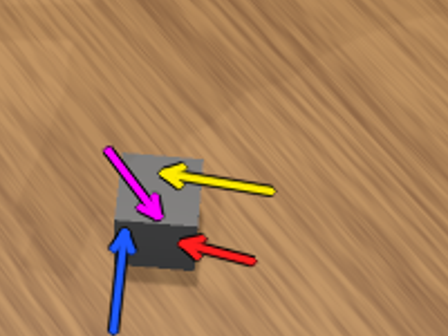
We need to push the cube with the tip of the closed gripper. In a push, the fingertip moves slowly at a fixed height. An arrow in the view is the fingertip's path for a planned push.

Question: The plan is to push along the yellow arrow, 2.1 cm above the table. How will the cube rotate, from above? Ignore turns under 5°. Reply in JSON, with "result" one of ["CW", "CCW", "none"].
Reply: {"result": "CCW"}
